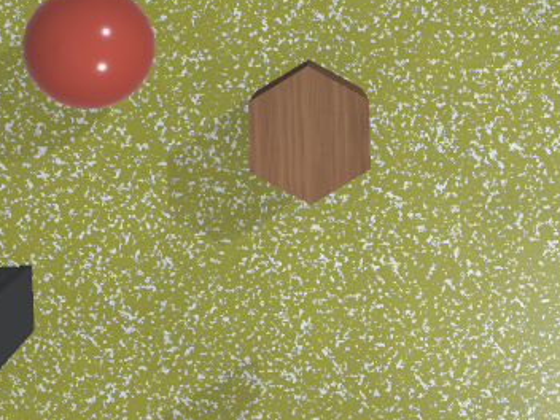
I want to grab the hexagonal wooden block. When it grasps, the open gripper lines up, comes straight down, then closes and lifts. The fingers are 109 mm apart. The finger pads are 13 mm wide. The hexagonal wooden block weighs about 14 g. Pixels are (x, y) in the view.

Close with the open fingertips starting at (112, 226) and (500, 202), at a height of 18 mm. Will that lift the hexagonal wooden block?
No.
